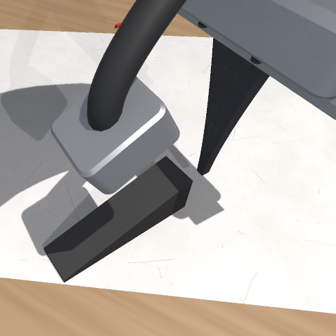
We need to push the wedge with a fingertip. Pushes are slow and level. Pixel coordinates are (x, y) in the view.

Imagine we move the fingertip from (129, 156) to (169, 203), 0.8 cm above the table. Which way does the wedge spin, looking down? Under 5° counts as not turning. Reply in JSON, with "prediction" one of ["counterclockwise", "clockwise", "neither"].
{"prediction": "clockwise"}
